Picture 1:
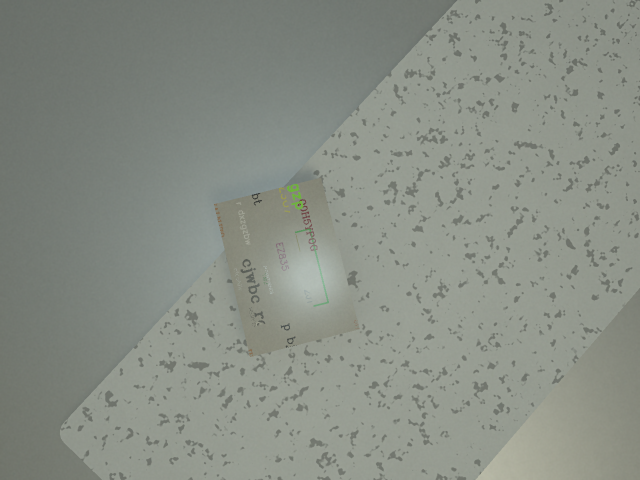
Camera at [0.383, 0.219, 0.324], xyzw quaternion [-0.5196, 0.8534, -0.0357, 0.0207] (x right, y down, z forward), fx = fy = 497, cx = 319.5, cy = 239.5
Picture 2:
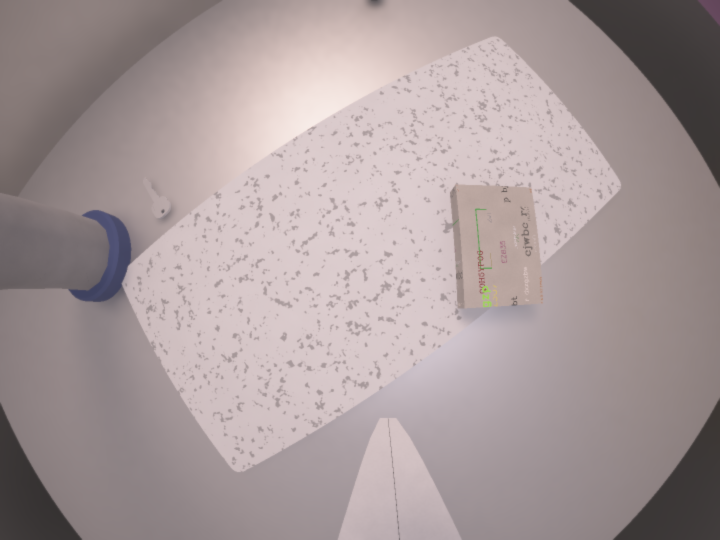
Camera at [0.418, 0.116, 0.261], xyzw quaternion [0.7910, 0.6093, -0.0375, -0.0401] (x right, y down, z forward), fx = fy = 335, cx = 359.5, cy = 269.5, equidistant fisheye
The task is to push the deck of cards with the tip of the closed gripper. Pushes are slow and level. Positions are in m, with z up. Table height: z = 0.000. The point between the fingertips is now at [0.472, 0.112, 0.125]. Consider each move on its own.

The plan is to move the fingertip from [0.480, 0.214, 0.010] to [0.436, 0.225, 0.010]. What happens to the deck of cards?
It slides along with almost no turn.

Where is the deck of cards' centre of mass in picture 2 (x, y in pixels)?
[497, 246]

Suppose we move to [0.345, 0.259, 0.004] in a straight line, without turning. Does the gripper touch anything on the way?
Yes
